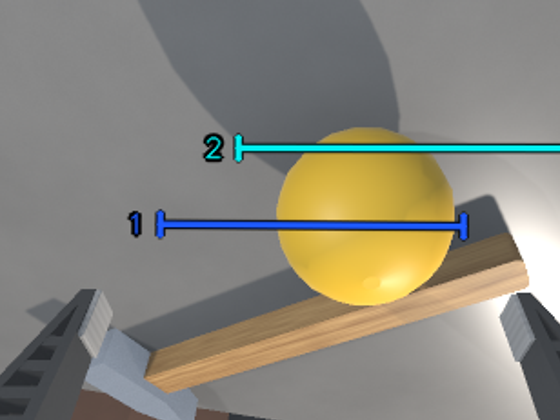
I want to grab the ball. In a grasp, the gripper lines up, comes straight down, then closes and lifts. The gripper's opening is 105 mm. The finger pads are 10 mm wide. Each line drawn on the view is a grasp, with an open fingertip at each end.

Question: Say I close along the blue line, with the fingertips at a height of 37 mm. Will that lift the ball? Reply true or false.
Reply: true
